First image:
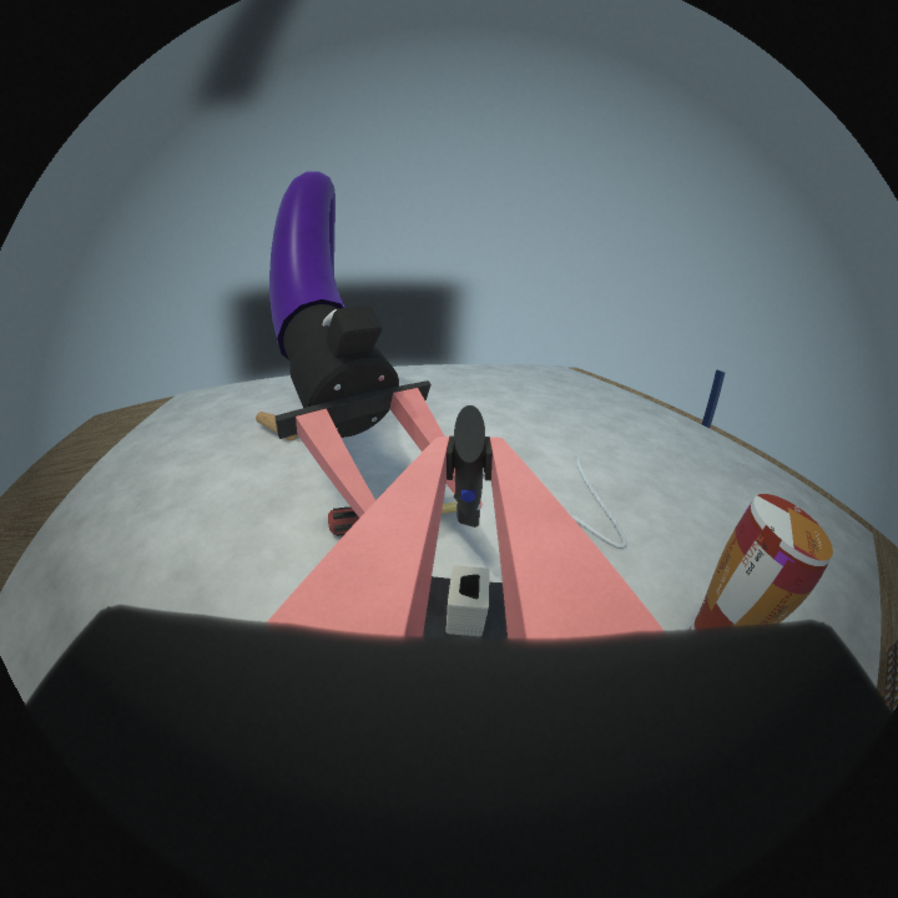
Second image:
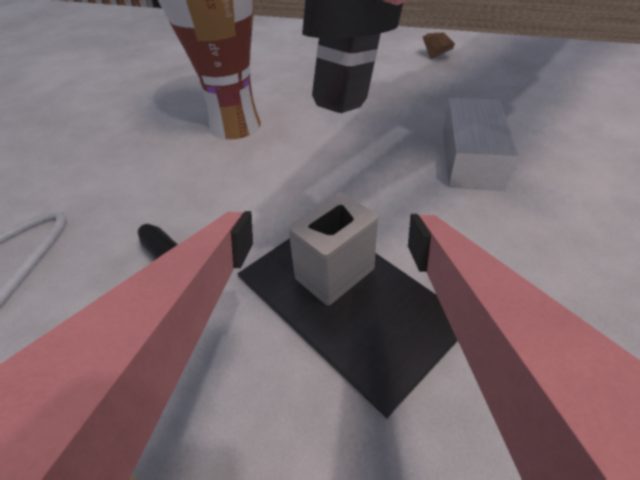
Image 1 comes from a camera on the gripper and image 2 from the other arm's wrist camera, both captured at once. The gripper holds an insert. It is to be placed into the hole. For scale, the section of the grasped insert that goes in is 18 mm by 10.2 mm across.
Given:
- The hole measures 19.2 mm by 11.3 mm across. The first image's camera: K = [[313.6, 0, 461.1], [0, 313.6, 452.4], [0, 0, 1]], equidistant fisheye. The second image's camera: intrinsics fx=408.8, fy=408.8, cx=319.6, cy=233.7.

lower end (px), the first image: [468, 515]
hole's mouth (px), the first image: [469, 585]
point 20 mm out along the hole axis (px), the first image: [472, 562]
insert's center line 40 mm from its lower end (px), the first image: [469, 446]
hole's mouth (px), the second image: [333, 221]
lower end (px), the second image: [341, 105]
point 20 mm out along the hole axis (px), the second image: [332, 181]
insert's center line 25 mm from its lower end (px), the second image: [357, 14]
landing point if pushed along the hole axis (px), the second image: [342, 227]
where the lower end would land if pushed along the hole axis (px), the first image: [461, 584]
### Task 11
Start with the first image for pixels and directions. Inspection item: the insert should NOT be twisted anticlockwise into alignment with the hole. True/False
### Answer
True
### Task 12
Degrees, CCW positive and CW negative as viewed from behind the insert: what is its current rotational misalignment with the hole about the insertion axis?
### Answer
2.9°
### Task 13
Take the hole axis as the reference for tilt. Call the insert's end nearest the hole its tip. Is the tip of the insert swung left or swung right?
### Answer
It's swung right.
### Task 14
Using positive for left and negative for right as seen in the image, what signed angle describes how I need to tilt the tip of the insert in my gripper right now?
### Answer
2.6°
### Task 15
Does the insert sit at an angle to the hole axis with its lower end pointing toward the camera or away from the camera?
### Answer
away
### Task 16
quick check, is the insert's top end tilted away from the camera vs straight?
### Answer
no
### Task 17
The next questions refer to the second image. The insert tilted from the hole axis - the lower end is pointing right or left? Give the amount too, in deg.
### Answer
left, 9.9°
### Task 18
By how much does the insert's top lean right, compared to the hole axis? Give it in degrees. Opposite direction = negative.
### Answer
9.9
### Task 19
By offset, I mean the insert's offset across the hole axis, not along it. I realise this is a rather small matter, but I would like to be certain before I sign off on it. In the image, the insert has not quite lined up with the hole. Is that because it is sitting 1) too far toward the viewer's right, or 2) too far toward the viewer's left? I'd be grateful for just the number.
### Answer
1
